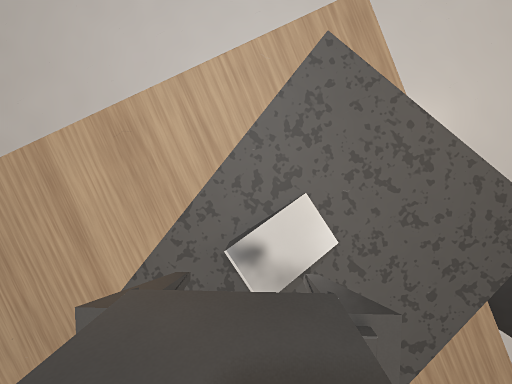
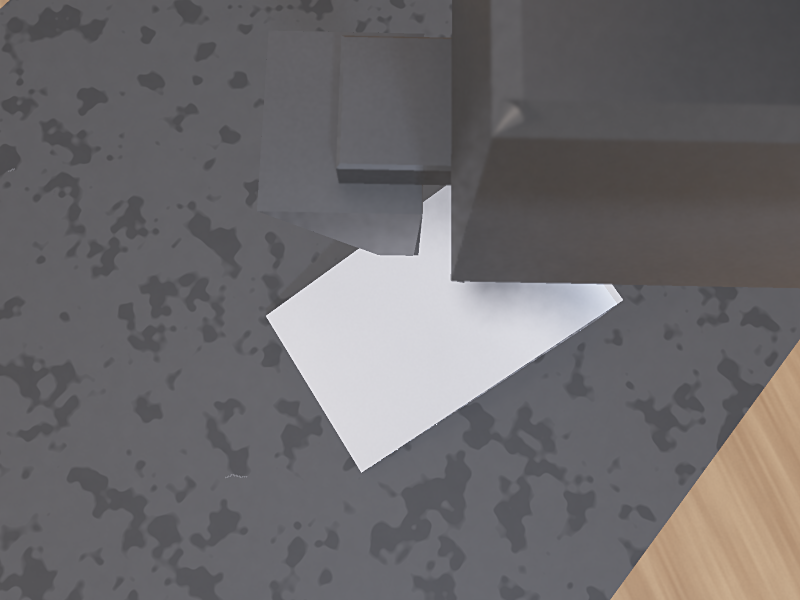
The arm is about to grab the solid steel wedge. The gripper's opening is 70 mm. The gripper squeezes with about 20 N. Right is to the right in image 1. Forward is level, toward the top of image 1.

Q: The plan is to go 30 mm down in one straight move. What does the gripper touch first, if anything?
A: Nothing
